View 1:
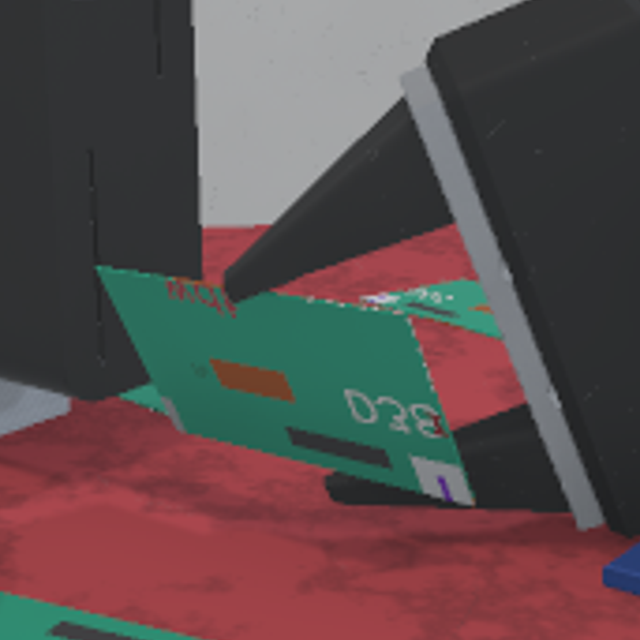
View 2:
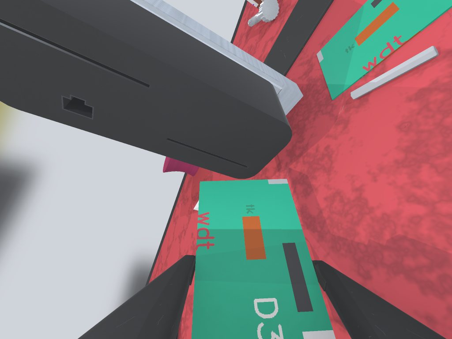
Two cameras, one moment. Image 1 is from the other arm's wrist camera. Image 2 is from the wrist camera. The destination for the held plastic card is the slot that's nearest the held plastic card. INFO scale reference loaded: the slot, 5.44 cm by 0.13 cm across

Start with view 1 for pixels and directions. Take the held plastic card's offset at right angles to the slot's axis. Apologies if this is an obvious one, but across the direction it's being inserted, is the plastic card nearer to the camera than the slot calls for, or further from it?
further
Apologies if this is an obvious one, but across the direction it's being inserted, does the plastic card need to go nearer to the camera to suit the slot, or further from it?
nearer
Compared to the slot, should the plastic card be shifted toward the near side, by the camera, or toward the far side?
Toward the near side, 7.1 mm.
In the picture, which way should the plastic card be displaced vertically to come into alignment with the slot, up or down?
Up
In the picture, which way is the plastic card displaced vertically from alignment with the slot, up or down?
Down
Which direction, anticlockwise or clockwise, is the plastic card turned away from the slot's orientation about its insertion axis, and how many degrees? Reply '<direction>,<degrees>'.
anticlockwise,29
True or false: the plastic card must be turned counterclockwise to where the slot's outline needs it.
False
